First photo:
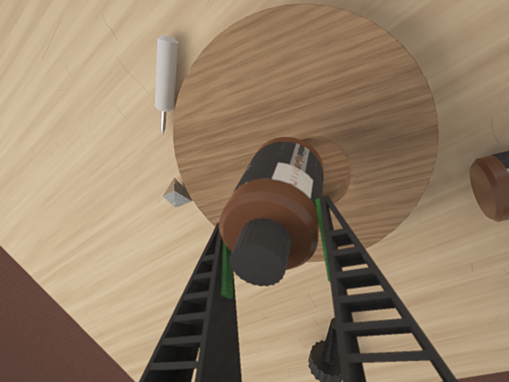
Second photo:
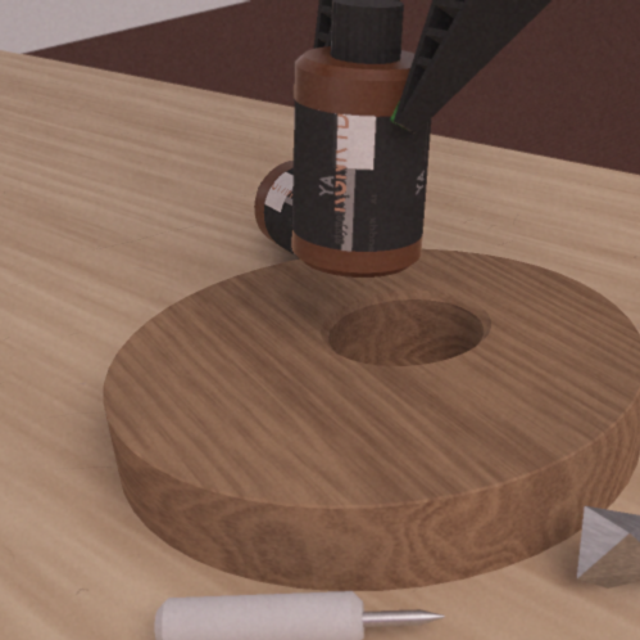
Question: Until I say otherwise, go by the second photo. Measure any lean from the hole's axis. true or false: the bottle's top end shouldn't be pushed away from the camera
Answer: true
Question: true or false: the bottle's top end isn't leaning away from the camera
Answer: false
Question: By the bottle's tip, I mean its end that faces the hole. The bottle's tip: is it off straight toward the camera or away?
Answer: Toward, by 2°.
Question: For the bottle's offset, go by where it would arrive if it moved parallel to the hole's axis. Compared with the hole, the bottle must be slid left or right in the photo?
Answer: Right
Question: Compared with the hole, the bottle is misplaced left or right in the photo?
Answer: Left
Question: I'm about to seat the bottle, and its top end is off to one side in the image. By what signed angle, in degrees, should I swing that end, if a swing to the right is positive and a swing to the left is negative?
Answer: -7°
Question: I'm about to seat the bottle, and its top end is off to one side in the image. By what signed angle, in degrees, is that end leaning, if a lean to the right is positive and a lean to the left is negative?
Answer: 7°
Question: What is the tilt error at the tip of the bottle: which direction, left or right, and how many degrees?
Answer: Left, 7°
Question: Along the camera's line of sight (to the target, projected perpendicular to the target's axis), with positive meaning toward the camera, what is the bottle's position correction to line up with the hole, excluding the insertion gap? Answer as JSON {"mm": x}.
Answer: {"mm": -11}
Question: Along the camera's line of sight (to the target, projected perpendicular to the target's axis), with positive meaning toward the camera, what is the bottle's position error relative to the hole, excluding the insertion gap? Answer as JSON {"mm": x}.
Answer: {"mm": 11}
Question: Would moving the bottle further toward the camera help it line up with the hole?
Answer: No
